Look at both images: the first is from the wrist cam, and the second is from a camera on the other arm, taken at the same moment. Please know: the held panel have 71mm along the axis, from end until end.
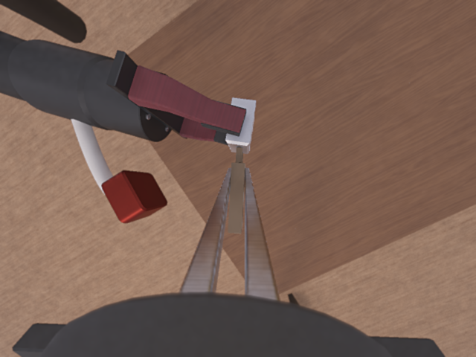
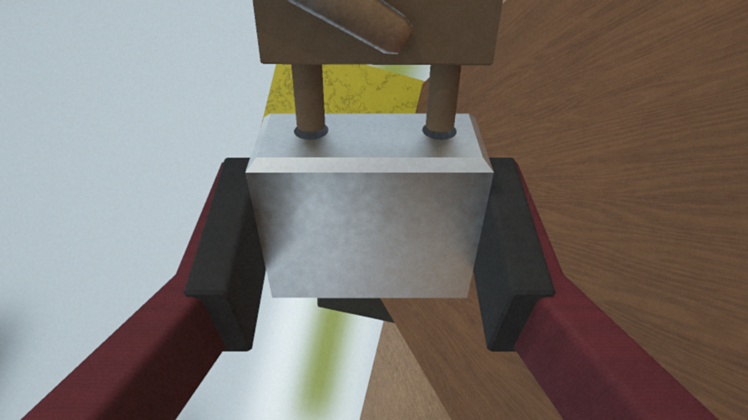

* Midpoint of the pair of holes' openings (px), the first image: (240, 149)
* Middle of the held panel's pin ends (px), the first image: (240, 150)
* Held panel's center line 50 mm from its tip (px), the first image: (237, 204)
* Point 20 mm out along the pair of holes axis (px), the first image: (236, 170)
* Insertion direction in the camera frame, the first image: [0.15, -0.99, 0.04]
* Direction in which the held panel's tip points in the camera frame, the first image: [0.05, -1.00, 0.05]
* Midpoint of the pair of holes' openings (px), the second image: (375, 130)
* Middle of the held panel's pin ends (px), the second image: (375, 128)
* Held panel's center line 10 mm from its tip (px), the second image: (376, 76)
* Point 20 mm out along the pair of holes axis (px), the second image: (376, 24)
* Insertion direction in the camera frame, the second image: [0.00, 0.76, 0.65]
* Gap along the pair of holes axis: 0 mm
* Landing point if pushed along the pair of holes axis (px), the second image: (375, 130)
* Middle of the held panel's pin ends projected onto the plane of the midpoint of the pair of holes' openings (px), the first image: (240, 149)
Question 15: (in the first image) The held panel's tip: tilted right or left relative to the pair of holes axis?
Left
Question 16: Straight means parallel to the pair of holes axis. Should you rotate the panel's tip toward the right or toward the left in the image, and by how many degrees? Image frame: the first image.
Toward the right, 6°
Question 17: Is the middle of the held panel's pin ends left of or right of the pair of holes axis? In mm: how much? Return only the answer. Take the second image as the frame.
0 mm
